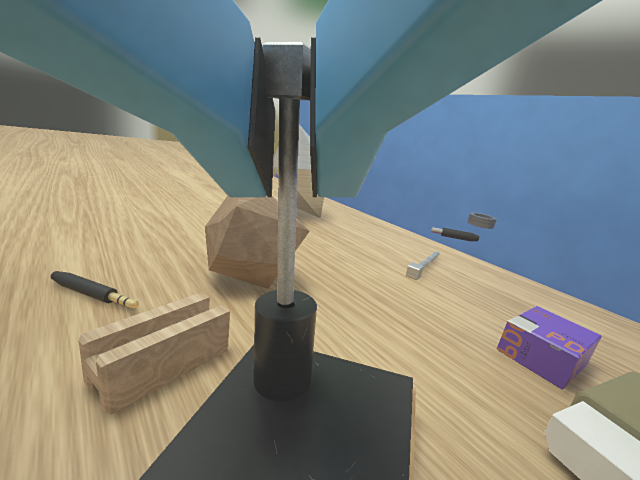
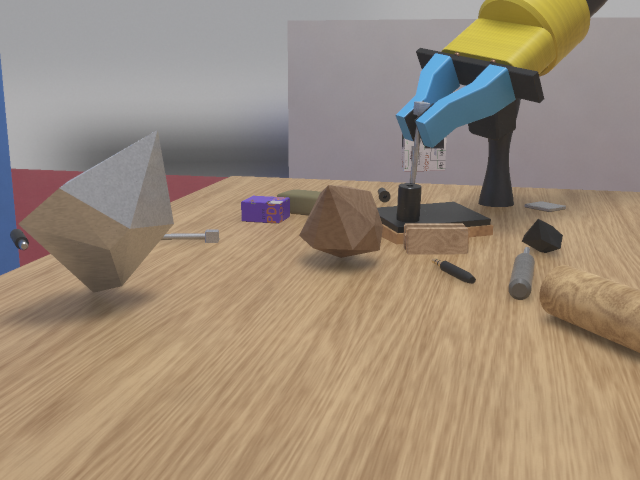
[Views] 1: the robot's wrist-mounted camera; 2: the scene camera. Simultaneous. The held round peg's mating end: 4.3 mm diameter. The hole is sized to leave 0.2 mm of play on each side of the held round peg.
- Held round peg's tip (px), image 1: (285, 302)
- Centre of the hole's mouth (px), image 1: (286, 302)
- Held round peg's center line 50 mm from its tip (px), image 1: (289, 91)
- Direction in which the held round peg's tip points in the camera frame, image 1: [-0.06, 0.93, 0.37]
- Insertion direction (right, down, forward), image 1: [-0.08, 0.95, 0.31]
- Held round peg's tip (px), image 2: (412, 183)
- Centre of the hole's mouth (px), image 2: (410, 185)
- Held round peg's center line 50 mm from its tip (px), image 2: (420, 113)
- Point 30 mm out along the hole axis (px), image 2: (412, 144)
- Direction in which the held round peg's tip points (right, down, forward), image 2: [-0.09, 0.96, 0.27]
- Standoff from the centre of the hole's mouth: 1 mm
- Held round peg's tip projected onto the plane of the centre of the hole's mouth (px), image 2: (412, 185)
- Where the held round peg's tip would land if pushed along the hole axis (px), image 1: (285, 306)

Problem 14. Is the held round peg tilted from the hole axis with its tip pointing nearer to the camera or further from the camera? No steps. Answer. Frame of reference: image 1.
Further

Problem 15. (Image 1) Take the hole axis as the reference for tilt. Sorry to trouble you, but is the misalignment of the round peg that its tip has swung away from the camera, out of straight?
Yes

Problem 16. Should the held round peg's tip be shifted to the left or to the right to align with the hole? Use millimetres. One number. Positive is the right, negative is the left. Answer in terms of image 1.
0

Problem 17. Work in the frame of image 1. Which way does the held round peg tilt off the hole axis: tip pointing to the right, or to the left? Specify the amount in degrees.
Right, 1°

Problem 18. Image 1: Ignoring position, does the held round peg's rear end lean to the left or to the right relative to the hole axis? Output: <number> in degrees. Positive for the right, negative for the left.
-1
